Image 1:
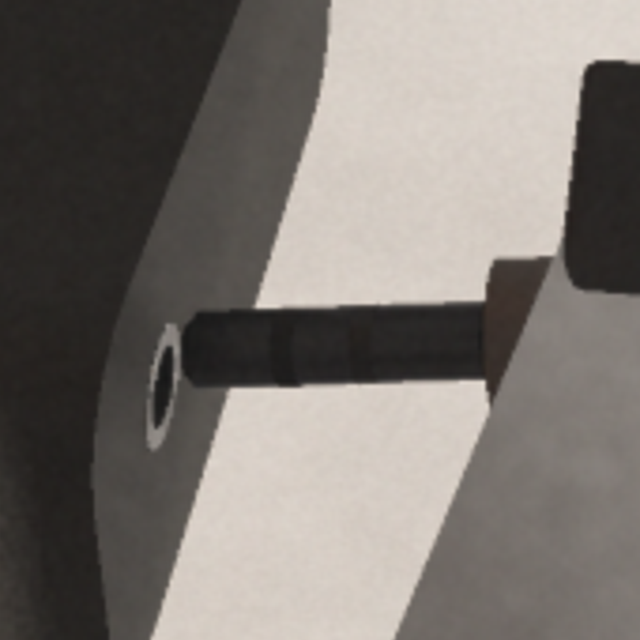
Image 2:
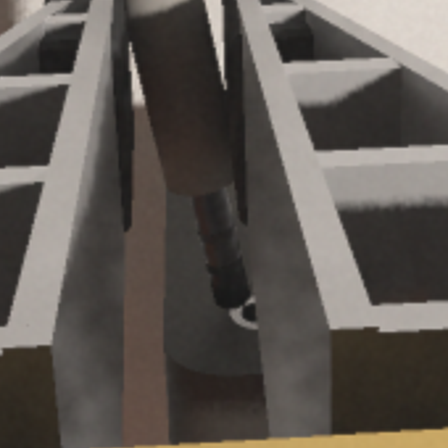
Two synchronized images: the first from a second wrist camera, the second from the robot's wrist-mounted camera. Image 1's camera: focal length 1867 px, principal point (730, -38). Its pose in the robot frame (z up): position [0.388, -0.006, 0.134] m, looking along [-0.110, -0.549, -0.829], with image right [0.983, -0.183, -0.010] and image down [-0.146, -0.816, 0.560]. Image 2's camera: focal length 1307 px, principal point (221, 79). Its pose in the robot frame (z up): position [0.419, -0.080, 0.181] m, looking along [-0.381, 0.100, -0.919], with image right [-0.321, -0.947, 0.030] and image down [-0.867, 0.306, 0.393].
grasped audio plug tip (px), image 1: (188, 350)
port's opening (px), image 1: (162, 386)
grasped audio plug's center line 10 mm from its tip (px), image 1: (408, 342)
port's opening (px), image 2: (260, 312)
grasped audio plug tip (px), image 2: (233, 302)
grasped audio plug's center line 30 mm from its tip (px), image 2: (166, 16)
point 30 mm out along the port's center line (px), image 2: (252, 22)
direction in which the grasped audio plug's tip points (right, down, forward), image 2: [0.20, 0.90, 0.39]
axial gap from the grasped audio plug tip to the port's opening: 1 mm
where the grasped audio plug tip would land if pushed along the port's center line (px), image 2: (234, 314)
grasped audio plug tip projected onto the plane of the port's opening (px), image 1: (159, 347)
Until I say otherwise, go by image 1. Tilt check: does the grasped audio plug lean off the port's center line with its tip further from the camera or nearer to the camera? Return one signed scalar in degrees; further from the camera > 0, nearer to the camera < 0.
7
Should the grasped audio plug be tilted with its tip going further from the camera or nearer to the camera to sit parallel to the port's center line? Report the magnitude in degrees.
nearer, 7°
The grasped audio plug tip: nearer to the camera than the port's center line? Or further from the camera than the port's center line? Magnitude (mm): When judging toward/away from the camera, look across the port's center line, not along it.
nearer, 2 mm
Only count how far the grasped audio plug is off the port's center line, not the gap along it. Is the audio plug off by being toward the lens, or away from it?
Toward the lens, 2 mm.
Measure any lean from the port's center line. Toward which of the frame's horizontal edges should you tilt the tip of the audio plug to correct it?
Toward the top edge
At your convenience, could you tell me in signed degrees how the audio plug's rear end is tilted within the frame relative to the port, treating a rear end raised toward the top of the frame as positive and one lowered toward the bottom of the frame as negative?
+6°
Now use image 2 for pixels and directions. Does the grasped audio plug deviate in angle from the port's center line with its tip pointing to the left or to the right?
right
